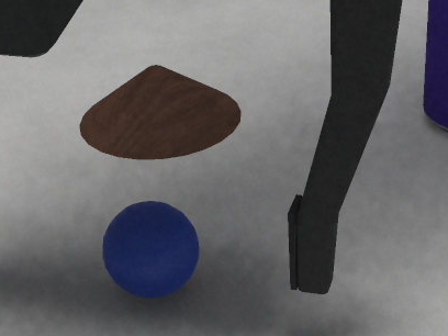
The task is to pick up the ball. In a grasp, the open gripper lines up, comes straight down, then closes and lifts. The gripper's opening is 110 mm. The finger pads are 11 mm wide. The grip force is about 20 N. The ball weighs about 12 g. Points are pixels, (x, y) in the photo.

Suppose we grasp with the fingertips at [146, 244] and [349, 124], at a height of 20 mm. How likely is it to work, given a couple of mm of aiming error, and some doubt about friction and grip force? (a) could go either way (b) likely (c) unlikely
c
